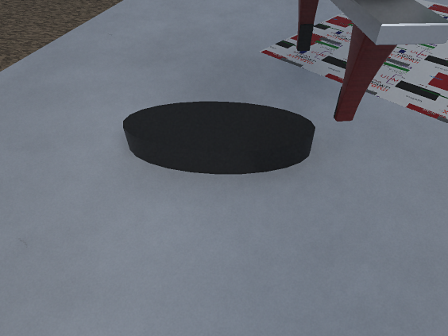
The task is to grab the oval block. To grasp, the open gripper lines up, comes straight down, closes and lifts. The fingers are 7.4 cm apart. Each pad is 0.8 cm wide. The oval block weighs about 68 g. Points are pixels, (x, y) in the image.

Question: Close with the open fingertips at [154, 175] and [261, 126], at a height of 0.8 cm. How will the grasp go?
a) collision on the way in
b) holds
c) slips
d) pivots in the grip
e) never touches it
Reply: a
